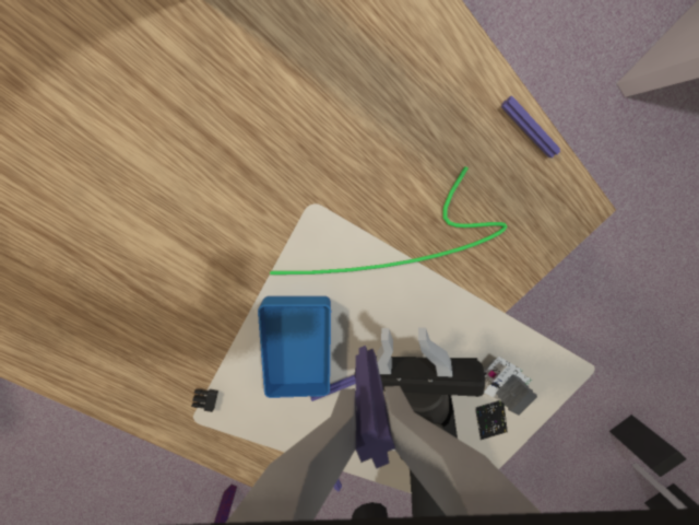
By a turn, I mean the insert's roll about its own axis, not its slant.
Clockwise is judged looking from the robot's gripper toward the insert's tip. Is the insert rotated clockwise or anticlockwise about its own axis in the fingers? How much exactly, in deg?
Anticlockwise, 19°

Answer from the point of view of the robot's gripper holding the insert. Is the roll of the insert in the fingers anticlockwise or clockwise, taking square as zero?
Anticlockwise
